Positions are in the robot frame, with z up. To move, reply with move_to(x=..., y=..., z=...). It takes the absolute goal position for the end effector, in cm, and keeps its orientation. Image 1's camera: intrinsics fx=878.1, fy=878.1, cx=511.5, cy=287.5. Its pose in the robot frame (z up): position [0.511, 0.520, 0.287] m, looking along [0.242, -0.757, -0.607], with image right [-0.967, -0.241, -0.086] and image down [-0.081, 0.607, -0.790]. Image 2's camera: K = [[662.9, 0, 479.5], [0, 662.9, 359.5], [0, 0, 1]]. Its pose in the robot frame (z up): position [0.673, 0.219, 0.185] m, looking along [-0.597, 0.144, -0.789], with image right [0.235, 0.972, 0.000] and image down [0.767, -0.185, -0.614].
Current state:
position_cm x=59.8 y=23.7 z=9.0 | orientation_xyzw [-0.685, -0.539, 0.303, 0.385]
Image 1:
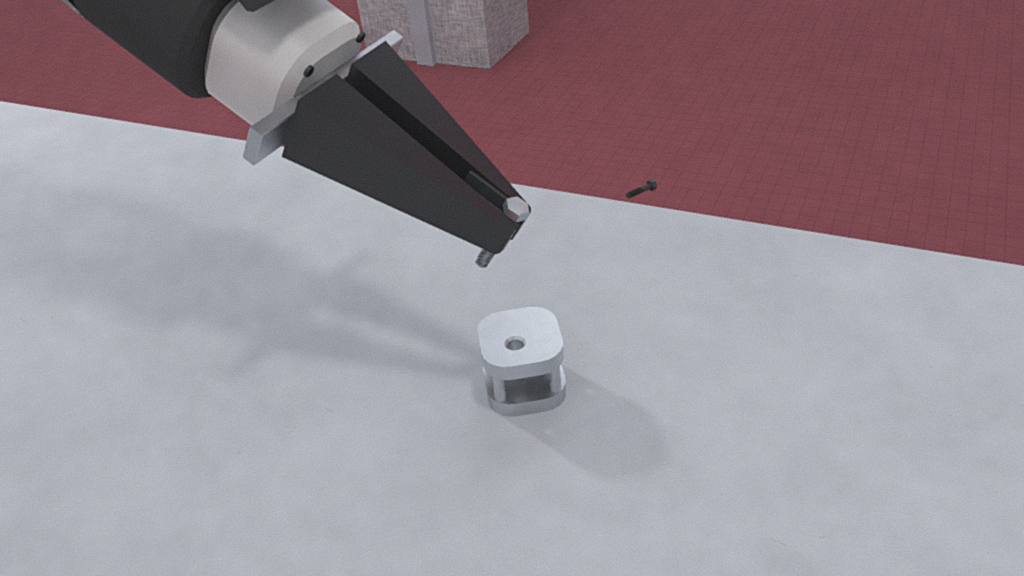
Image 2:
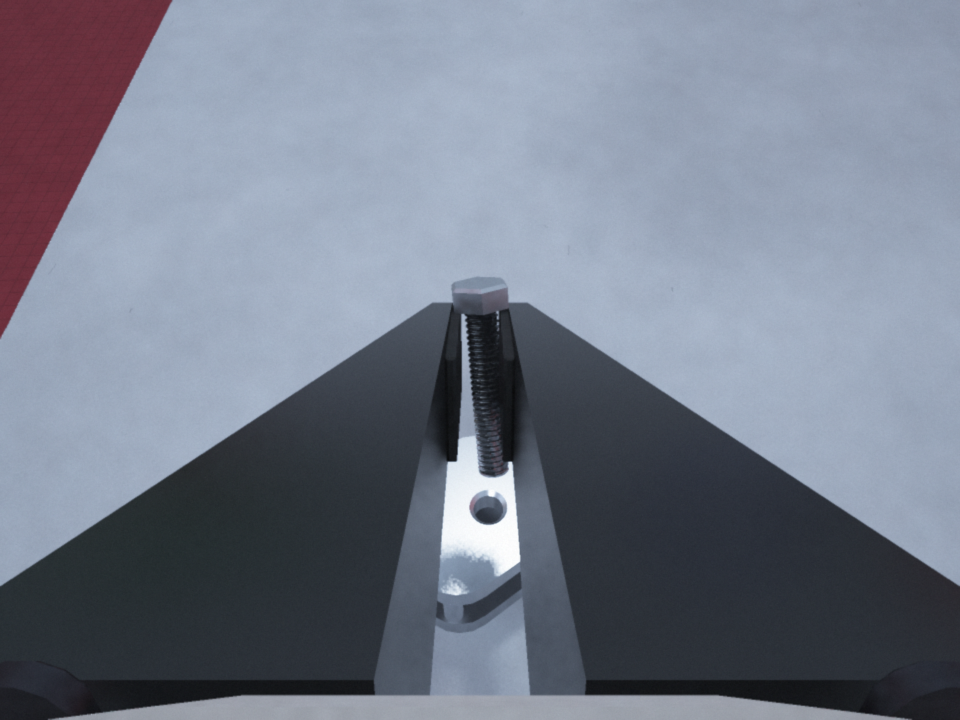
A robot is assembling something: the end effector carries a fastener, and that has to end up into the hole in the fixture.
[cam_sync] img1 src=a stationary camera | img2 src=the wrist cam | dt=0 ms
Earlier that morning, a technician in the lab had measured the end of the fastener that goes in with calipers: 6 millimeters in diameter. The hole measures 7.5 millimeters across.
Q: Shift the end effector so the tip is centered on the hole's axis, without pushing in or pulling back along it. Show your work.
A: Now at x=59.8 y=23.7 z=9.0
Move by x=-1.2 y=0.2 z=0.0
x: 59.8 - 1.2 = 58.6
y: 23.7 + 0.2 = 23.9
z: 9.0 + 0.0 = 9.0
Final answer: move_to(x=58.6, y=23.9, z=9.0)

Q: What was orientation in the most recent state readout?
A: [-0.685, -0.539, 0.303, 0.385]
